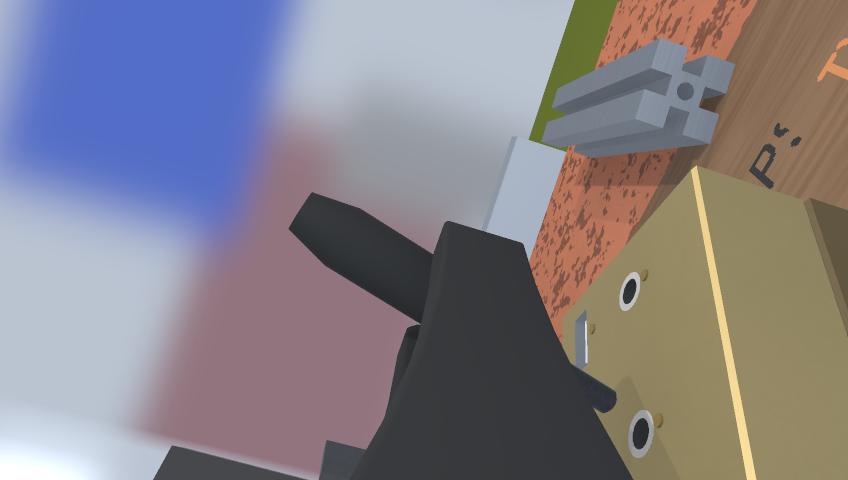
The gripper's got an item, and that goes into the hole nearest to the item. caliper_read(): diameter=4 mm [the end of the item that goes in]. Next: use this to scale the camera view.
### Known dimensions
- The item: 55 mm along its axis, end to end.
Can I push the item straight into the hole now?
Not yet. Tilt the item's tail end 15° down in the image and 5° away from the camera, pivoting on its tip. Move the item 3.2 mm down in the image and 3.4 mm toward the camera. Then guide it straight in.
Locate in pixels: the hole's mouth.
(640, 433)
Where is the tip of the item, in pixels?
(610, 403)
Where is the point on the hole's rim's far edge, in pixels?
(633, 431)
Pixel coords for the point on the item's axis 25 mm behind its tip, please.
(476, 320)
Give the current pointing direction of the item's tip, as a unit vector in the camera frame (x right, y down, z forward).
[0.84, 0.53, 0.14]
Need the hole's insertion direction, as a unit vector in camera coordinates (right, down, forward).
[0.95, 0.28, 0.12]
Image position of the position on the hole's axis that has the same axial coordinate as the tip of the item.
(616, 427)
